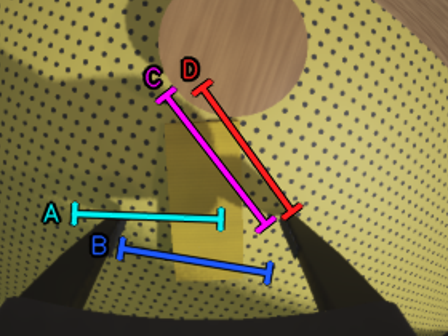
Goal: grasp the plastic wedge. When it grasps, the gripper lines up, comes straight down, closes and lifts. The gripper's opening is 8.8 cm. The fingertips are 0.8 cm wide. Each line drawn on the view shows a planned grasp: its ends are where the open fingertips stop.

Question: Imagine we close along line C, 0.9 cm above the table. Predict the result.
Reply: A finger catches its edge, and pushes it aside.
